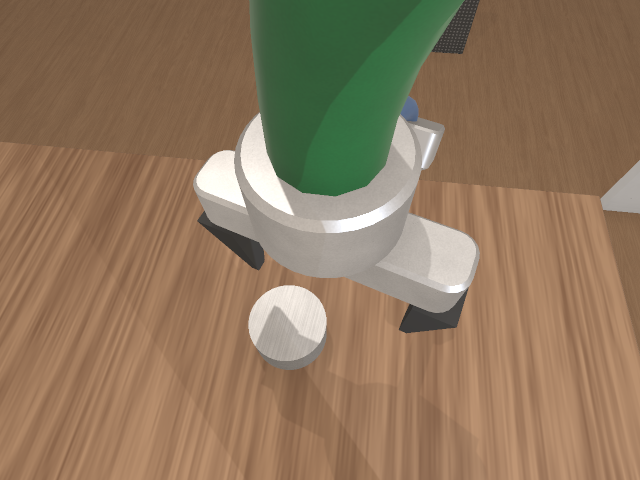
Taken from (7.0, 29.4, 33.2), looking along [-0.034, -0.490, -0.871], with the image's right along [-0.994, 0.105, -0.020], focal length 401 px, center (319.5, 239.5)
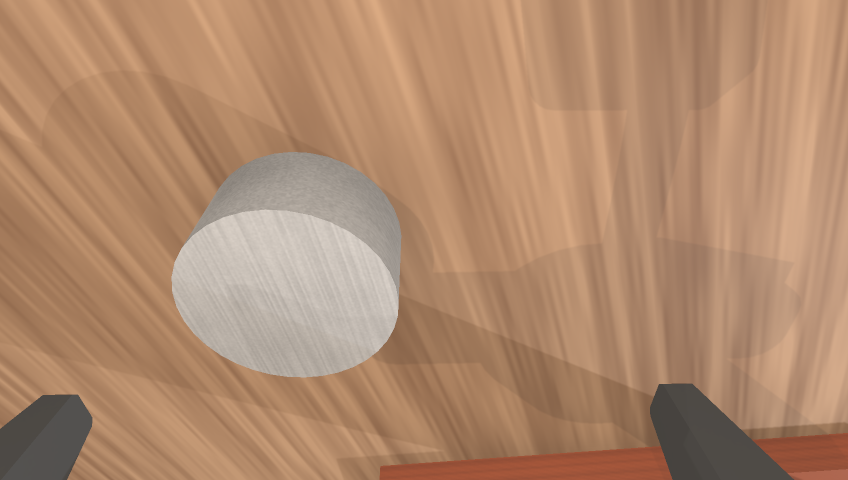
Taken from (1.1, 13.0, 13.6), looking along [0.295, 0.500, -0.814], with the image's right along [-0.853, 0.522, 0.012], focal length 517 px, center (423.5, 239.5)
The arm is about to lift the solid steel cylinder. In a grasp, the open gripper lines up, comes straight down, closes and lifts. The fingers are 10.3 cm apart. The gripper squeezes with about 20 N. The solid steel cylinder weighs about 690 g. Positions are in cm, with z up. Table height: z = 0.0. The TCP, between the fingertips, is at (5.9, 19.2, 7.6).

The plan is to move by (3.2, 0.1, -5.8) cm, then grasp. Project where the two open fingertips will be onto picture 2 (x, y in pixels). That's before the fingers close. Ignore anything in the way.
(119, 276) and (473, 270)

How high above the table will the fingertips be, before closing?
1.9 cm

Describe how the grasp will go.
It's held firmly, and lifts cleanly.
